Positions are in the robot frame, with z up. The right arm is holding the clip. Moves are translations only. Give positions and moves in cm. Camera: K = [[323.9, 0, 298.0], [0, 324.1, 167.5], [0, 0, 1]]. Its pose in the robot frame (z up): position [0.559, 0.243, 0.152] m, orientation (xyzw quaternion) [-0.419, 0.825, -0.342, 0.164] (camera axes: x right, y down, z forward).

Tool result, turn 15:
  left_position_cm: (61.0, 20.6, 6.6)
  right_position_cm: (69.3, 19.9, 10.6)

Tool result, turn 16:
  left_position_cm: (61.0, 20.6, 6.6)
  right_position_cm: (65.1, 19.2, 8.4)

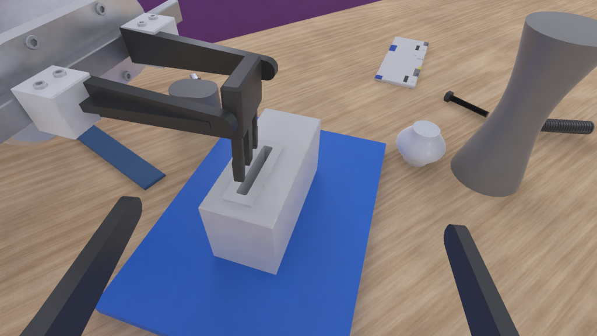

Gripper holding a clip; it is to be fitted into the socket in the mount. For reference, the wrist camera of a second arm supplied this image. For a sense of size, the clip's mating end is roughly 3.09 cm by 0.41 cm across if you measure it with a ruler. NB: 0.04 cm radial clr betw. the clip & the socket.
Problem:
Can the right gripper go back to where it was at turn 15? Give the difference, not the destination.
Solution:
(4.2, 0.7, 2.2)
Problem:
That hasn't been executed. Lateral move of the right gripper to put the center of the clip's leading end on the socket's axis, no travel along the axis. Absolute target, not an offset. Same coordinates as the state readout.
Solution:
(64.9, 18.9, 8.4)
